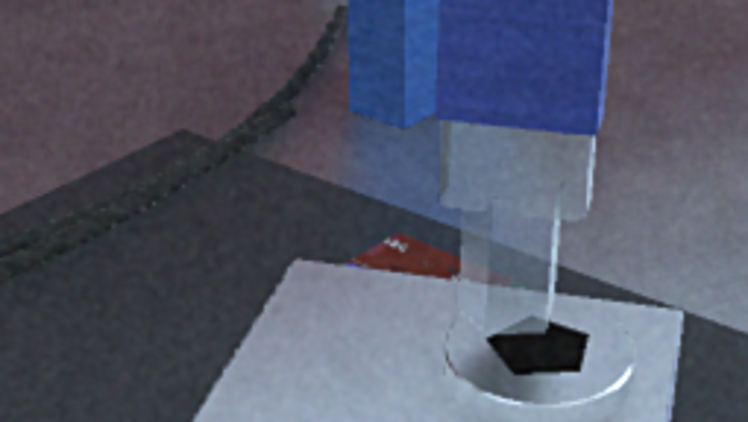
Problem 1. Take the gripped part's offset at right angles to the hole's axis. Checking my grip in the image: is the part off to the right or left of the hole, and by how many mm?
Left, 6 mm

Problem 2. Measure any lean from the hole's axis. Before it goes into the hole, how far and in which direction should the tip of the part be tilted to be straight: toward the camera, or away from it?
9° away from the camera

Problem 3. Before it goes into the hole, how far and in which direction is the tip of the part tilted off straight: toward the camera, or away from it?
9° toward the camera

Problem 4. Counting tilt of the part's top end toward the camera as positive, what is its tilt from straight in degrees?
-9°
